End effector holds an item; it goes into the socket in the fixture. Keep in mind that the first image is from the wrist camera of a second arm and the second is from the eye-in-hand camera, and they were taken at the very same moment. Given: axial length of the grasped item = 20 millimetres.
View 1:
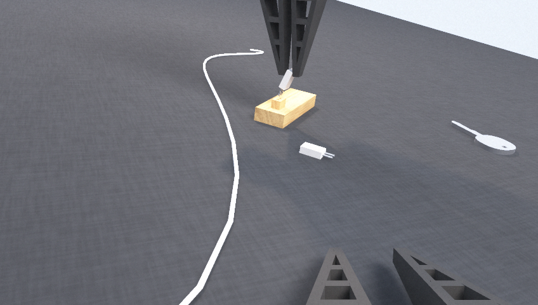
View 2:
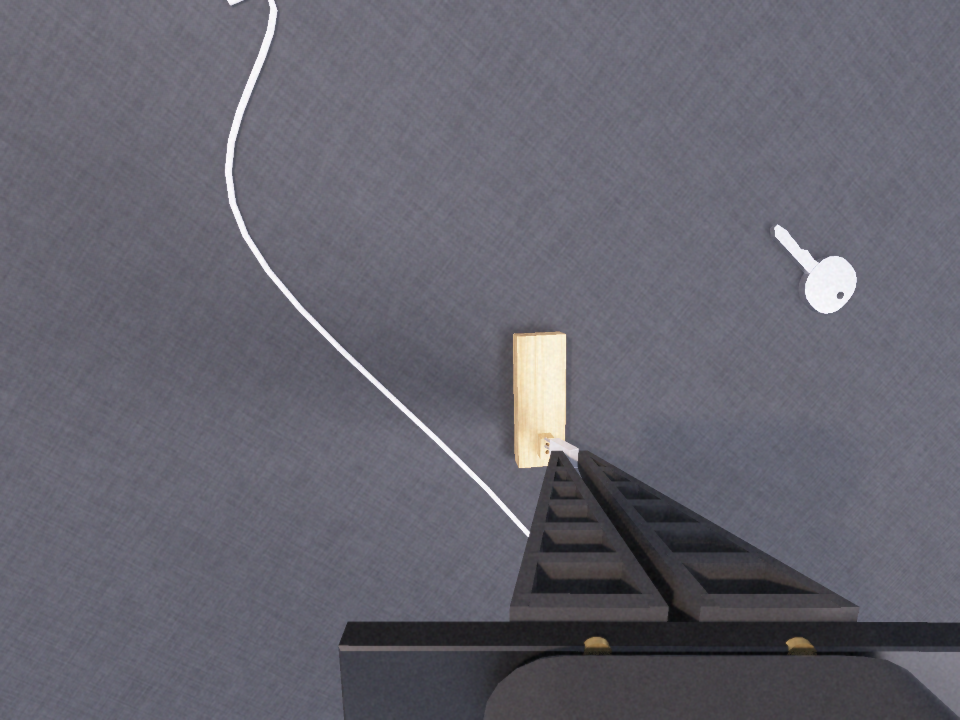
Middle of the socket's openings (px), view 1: (279, 98)
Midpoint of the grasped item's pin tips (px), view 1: (279, 95)
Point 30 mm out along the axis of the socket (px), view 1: (285, 56)
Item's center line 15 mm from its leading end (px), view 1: (289, 77)
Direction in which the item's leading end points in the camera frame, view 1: [-0.41, 0.77, 0.49]
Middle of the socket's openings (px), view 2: (547, 448)
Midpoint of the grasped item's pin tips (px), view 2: (545, 442)
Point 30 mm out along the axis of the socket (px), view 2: (569, 480)
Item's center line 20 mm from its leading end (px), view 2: (573, 458)
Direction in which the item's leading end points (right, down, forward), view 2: [-0.43, -0.15, 0.89]
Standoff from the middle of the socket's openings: 1.3 mm
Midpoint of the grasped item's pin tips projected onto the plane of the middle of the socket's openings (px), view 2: (544, 441)
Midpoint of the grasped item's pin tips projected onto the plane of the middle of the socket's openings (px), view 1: (279, 97)
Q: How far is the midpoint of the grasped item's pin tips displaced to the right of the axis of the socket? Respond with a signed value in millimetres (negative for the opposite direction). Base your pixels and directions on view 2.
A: -1.4
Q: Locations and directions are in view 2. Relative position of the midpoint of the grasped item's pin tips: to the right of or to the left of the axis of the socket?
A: Left
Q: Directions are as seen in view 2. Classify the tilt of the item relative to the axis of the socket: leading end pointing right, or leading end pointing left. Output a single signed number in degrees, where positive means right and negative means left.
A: -18
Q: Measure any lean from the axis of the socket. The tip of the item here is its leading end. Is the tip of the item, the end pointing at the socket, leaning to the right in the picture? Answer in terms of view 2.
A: No
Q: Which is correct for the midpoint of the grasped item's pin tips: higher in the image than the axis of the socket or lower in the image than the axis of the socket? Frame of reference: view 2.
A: Higher
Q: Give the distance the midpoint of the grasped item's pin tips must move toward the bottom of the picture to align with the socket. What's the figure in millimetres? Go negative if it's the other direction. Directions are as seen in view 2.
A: 3.6
